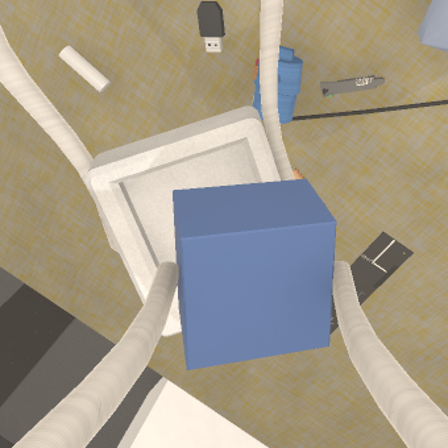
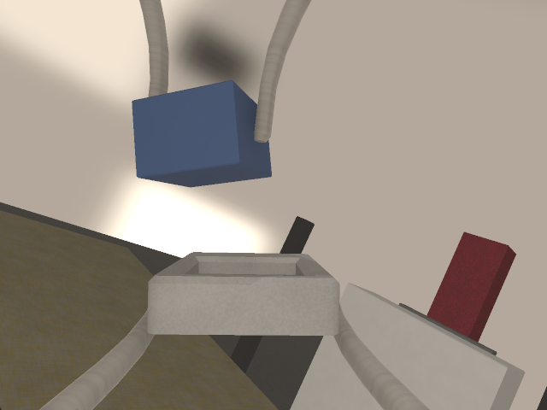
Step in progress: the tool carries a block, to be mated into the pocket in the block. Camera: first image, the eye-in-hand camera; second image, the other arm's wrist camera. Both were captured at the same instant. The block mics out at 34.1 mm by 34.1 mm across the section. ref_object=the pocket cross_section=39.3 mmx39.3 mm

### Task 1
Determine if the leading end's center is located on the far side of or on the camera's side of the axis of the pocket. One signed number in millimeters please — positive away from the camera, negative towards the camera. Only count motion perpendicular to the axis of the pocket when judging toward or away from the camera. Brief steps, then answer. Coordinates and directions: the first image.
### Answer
The first image: leading end at (241, 242), pocket at (202, 220)
The second image: leading end at (210, 177), pocket at (246, 264)
Let g be the gap along the axis, d the offset away from the first image's camera, and s the offset to the right in the first image
s ≈ 10.8 mm
In the first image it looks 5.9 mm out along the axis: 0.45 g + 0.89 d - 0.06 s = 5.9
In the second image it looks 29.3 mm out along the axis: 0.99 g + 0.14 d + 0.05 s = 29.3
Solving: g = 30.2 mm, d = -7.9 mm
So: -7.9
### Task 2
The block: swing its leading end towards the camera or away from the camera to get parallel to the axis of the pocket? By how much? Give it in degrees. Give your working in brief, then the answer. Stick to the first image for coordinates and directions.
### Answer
Leading end at (241, 242)
20 mm back along its center line: (257, 285)
If it were straight, that would be at (246, 285)
The difference has a component of 1.9 px away from the camera
At about 3.74 px/mm, that's 1.9 / 3.74 = 0.5 mm
Its tail end leans asin(0.5 / 20) = 1° that way, so its leading end points towards the camera
So: 1° away
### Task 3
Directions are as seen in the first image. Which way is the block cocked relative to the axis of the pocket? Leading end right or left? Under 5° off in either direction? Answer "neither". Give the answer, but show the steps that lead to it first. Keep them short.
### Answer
Leading end at (241, 242)
20 mm back along its center line: (257, 285)
If it were straight, that would be at (246, 285)
The difference has a component of 10.4 px right
At about 4.35 px/mm, that's 10.4 / 4.35 = 2.4 mm
Its tail end leans asin(2.4 / 20) = 7° that way, so its leading end points left
So: left
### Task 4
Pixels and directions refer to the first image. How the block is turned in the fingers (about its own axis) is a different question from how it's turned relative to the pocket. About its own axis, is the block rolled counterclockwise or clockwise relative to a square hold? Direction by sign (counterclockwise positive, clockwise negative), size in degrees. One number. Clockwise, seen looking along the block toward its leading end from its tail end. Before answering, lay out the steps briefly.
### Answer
Across its leading end, its midline runs from (177, 250) to (302, 235)
Square in the fingers, that would run from (177, 250) to (302, 235)
So it's rolled about 0°
So: 0
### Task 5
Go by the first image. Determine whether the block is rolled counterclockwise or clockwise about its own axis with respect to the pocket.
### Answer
clockwise
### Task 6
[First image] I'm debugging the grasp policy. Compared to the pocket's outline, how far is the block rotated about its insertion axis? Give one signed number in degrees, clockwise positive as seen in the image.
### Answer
18°
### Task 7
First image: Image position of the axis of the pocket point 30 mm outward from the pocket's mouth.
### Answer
(201, 271)
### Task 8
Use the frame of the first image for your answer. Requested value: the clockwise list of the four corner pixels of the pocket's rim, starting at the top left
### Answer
(117, 185), (242, 144), (280, 251), (164, 290)
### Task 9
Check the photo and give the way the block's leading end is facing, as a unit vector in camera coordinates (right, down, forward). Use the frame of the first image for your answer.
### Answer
[-0.27, -0.34, 0.90]
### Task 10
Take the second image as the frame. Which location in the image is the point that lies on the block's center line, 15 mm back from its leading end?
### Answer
(207, 134)
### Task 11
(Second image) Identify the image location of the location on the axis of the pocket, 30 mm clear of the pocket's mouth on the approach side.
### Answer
(247, 179)
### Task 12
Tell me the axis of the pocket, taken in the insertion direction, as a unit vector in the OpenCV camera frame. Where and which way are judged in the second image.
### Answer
[-0.02, 1.00, -0.02]
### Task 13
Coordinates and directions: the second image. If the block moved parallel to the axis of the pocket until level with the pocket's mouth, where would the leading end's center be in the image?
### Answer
(208, 265)
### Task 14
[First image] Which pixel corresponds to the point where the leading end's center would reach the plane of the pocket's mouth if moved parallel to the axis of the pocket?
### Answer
(236, 195)
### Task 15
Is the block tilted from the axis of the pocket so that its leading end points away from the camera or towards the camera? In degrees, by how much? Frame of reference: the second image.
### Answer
4° towards
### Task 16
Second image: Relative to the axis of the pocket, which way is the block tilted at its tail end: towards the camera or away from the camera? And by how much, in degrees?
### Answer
4° away
